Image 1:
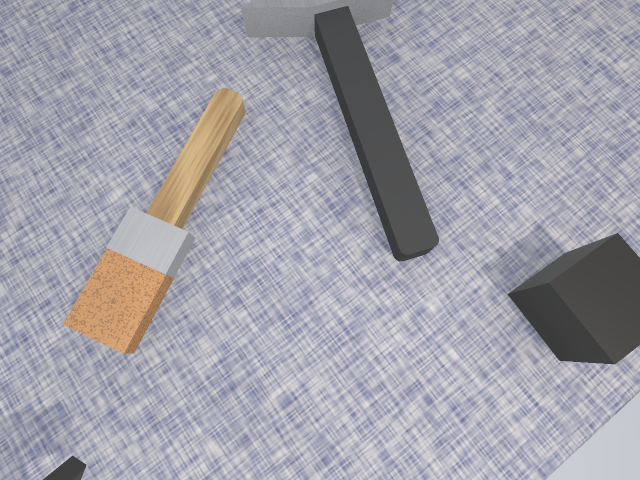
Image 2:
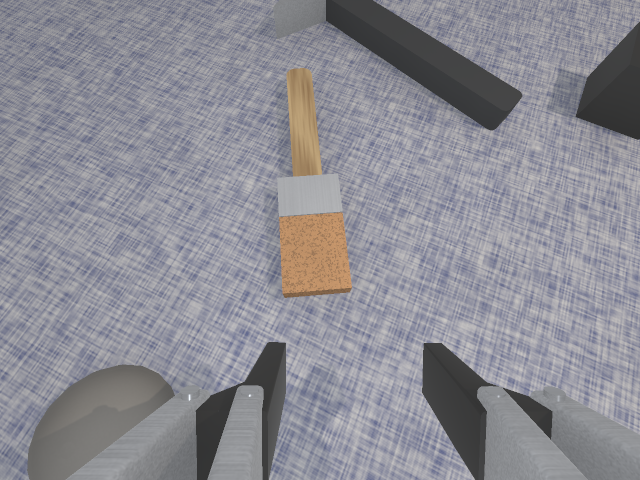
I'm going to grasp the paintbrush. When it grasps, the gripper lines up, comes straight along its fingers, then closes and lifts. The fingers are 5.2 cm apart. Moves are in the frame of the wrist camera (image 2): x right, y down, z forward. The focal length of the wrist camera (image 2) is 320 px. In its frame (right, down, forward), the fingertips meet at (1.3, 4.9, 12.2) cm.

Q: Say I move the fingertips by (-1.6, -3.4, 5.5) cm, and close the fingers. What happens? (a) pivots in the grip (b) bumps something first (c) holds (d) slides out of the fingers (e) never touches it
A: c
